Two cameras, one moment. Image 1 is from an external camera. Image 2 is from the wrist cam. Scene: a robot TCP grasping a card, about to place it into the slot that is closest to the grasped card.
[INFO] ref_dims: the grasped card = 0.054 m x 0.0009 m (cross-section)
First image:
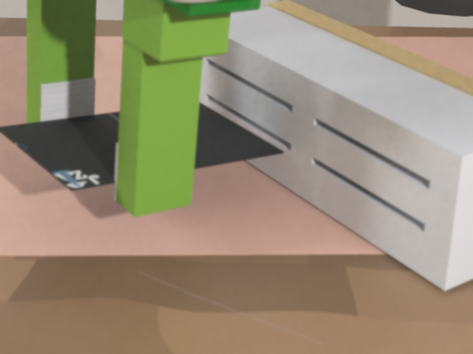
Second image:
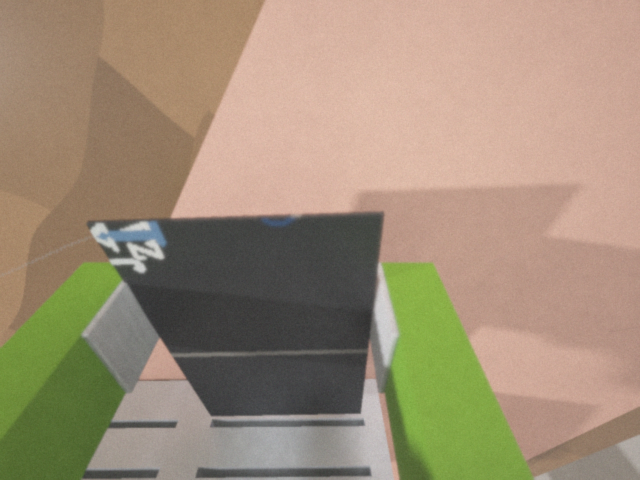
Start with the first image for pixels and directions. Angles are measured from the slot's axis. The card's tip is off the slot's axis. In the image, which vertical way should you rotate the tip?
Up
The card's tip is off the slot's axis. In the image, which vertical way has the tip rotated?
Down
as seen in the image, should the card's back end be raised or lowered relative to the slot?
it should be lowered.
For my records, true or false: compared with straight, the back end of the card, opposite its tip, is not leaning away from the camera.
True
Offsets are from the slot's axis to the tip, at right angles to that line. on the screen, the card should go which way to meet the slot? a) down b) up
b
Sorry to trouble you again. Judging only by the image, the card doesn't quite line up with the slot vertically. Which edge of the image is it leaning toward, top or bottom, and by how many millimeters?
Bottom, 1.2 mm
